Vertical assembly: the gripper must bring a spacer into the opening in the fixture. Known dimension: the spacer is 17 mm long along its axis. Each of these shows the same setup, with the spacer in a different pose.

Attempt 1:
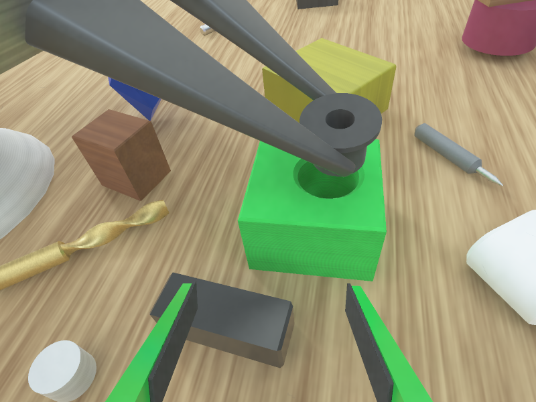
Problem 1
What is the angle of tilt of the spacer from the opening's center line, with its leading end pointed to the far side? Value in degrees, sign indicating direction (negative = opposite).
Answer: 7
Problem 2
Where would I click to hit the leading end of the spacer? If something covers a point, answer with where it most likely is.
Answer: [338, 155]
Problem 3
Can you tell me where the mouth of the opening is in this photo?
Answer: [328, 172]
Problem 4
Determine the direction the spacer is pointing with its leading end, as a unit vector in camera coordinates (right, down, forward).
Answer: [0.13, 0.58, 0.81]

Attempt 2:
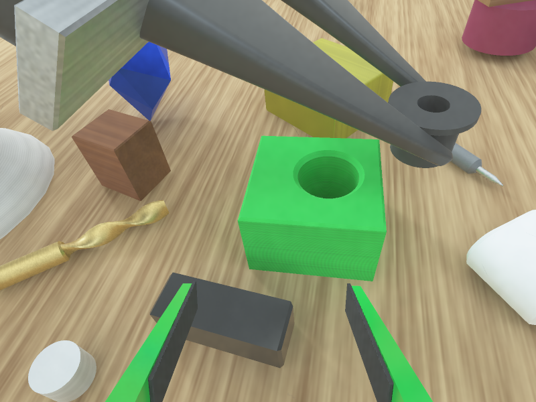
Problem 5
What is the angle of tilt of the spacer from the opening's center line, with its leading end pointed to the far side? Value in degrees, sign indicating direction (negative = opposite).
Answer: 0
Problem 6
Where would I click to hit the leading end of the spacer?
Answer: [419, 148]
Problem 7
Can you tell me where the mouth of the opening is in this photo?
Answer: [328, 172]
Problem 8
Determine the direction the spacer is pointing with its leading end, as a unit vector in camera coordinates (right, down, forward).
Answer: [0.09, 0.67, 0.74]

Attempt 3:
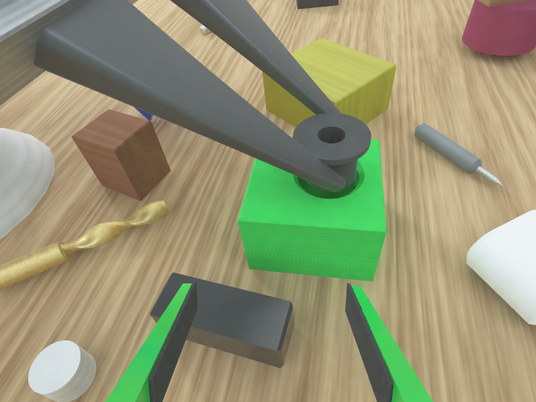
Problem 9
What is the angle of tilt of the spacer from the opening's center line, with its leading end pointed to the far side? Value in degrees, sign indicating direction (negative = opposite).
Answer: 0
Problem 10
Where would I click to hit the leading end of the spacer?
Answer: [329, 172]
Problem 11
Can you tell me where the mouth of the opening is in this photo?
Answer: [328, 172]
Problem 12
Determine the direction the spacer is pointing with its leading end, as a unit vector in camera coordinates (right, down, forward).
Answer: [0.09, 0.67, 0.73]

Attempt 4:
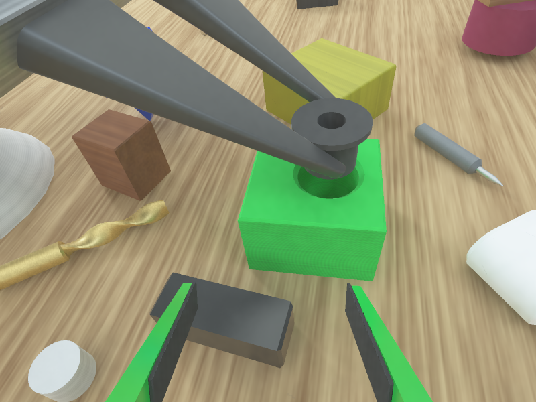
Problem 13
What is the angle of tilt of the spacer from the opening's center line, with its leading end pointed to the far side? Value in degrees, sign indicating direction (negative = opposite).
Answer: 0
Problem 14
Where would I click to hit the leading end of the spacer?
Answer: [329, 160]
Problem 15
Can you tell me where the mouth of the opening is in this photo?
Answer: [328, 172]
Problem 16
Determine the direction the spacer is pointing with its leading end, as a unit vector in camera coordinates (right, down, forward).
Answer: [0.09, 0.67, 0.74]

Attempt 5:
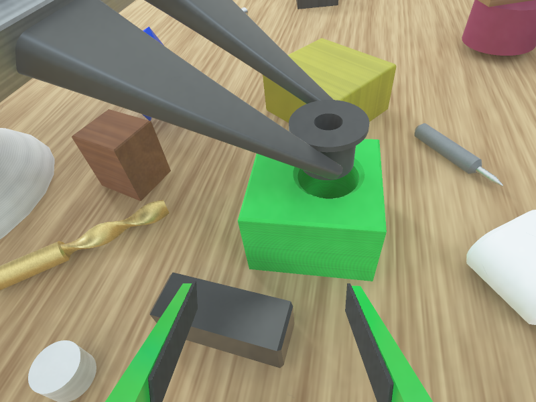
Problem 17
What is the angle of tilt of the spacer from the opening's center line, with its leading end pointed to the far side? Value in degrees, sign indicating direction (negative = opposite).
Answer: 0
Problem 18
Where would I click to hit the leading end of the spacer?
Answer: [326, 161]
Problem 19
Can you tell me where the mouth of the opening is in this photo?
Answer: [328, 172]
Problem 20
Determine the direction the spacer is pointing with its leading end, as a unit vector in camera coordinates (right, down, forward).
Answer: [0.09, 0.67, 0.74]

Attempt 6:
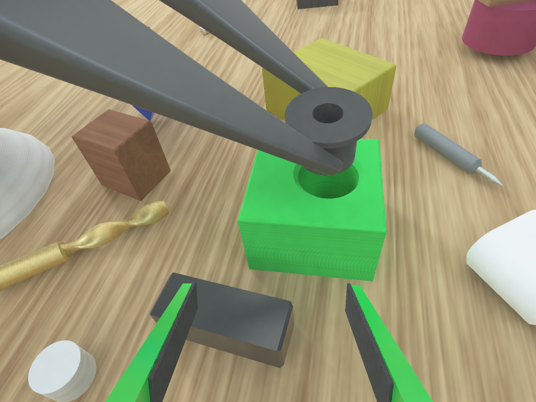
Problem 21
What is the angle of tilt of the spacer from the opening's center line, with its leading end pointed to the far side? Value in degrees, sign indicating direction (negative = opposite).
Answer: 5
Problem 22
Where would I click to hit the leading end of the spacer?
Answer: [326, 154]
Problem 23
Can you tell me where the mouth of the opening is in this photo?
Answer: [328, 172]
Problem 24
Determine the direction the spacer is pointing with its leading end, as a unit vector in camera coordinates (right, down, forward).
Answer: [0.11, 0.60, 0.79]

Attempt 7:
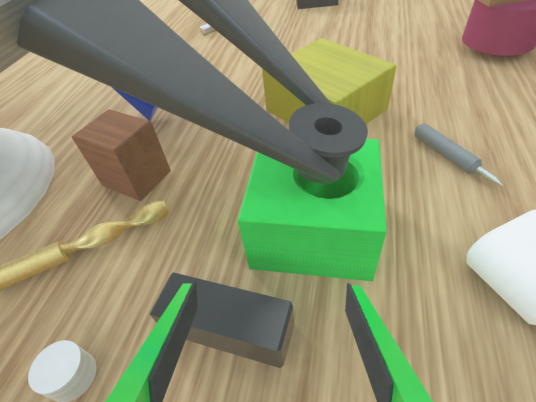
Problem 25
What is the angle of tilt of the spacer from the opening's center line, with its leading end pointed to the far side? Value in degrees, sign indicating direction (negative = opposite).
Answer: 1
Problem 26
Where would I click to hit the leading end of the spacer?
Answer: [319, 164]
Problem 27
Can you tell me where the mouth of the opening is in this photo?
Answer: [328, 172]
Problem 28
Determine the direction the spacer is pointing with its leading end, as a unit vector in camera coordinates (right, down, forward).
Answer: [-0.05, 0.64, 0.77]

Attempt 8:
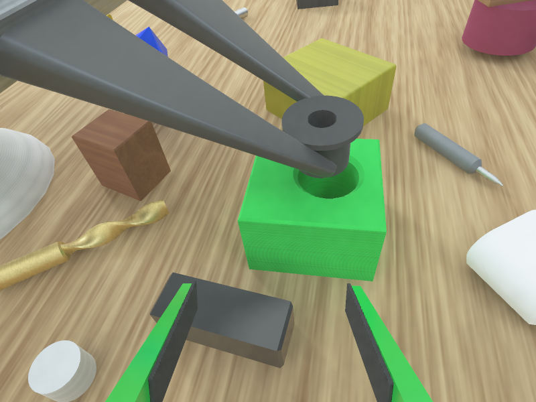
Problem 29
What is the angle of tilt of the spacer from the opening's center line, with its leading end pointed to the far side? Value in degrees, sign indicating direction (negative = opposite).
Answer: 2
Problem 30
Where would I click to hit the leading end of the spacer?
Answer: [321, 158]
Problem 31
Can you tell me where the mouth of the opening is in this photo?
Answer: [328, 172]
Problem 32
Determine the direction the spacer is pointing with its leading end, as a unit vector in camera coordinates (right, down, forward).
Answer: [0.11, 0.64, 0.76]
